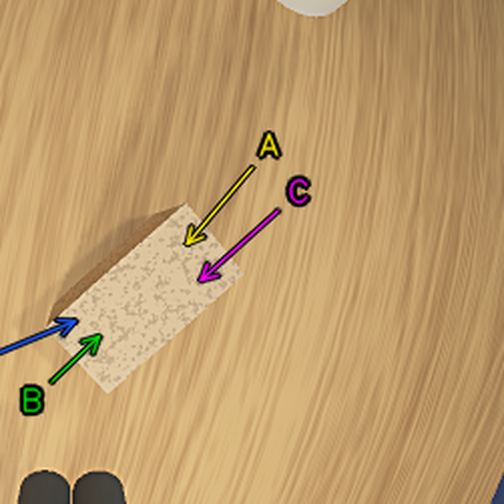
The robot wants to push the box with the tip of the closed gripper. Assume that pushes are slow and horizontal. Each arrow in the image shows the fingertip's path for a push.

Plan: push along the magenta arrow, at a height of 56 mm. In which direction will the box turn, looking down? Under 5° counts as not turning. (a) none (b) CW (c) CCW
b
